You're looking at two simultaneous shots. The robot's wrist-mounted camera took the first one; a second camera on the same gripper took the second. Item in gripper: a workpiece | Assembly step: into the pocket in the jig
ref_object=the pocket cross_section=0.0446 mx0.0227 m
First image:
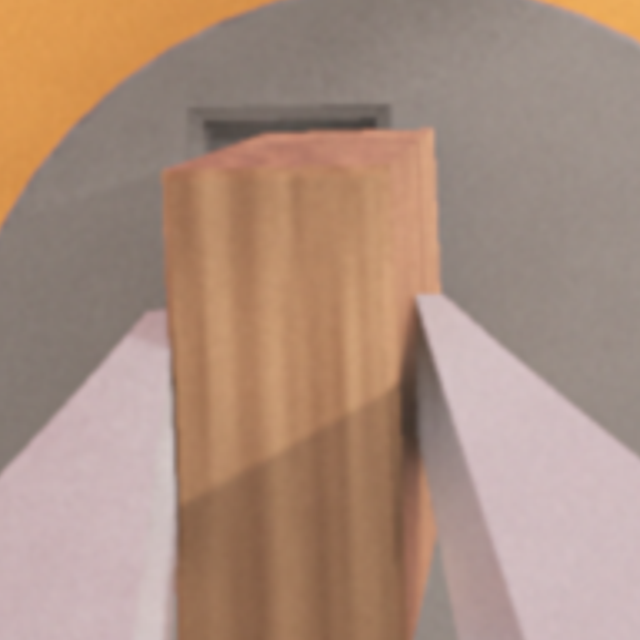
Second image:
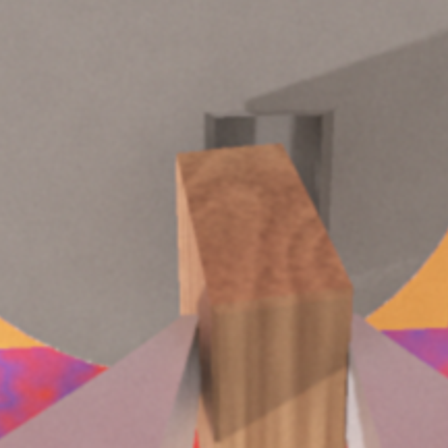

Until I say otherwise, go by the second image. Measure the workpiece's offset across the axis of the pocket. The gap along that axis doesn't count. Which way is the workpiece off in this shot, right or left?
It's off to the left.
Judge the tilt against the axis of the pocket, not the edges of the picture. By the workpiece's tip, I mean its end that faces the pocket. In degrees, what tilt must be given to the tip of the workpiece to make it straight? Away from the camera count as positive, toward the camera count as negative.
+2°
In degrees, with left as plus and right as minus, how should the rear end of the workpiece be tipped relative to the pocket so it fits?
+6°
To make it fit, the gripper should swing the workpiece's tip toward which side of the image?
Right
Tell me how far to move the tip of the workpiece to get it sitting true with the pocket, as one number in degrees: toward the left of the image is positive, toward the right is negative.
-6°
